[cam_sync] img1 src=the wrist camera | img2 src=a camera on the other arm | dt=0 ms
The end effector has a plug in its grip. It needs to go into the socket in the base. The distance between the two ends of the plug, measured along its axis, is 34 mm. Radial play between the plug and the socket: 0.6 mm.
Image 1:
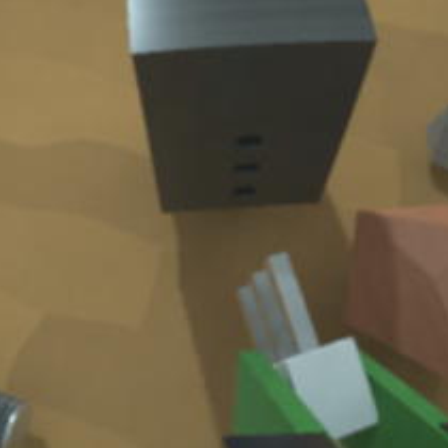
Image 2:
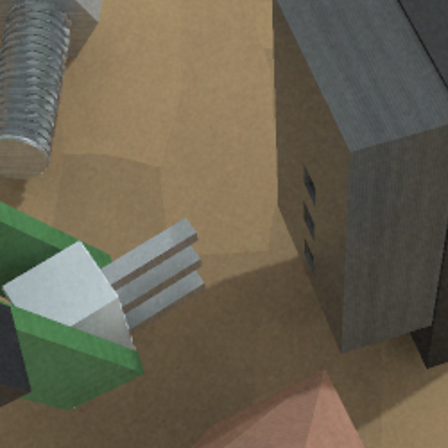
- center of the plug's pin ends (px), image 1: (258, 273)
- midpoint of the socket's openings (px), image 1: (247, 170)
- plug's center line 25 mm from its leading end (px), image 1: (298, 393)
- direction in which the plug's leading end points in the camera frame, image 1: [-0.28, -0.93, 0.24]
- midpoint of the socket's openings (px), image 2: (309, 222)
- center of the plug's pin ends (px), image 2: (196, 255)
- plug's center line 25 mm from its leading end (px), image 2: (82, 325)
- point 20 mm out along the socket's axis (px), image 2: (211, 251)
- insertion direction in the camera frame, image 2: [0.93, -0.27, 0.23]
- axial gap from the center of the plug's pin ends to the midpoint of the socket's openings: 23.0 mm
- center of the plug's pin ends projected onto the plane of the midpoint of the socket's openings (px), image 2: (309, 222)
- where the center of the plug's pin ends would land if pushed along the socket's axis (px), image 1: (247, 170)

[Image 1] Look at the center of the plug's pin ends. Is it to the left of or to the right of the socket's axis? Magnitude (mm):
0.0 mm

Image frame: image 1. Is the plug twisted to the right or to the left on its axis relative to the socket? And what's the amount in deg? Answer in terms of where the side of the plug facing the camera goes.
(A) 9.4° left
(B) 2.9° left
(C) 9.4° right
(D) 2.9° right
C

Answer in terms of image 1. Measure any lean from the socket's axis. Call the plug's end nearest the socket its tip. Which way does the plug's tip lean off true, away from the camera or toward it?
Toward

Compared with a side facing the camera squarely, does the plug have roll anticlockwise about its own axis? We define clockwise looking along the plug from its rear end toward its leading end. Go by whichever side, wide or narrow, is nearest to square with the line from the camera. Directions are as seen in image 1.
no

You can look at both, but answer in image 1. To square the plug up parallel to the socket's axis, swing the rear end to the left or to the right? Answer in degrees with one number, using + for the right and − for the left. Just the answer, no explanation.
-14.1

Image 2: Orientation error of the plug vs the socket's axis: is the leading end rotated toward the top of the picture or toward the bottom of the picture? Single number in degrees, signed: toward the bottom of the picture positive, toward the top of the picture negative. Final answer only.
-15.1

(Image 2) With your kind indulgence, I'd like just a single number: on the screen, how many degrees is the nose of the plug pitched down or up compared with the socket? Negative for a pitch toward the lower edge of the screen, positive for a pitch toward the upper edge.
+15.1°
